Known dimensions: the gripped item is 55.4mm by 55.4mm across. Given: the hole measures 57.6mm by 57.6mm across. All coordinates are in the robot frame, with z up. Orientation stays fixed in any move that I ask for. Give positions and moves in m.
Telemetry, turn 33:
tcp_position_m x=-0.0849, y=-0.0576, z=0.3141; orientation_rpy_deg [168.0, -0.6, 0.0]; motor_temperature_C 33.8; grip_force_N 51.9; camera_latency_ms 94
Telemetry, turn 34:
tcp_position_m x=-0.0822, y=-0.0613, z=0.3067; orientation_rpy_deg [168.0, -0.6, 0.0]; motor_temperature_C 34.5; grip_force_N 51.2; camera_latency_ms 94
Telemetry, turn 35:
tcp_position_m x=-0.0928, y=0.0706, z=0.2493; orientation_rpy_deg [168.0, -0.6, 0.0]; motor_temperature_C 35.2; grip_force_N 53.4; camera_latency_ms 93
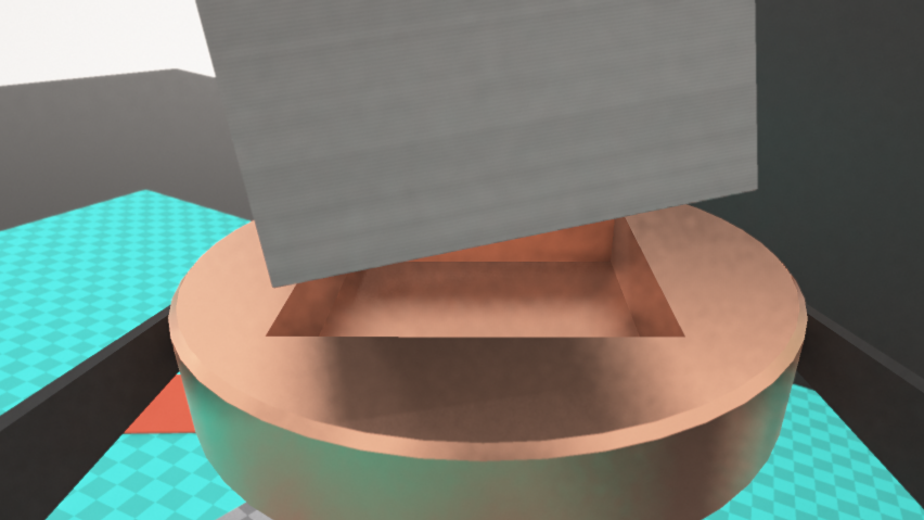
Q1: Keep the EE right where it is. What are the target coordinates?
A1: x=-0.0928, y=0.0706, z=0.2493
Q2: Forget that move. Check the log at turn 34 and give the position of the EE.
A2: x=-0.0822, y=-0.0613, z=0.3067
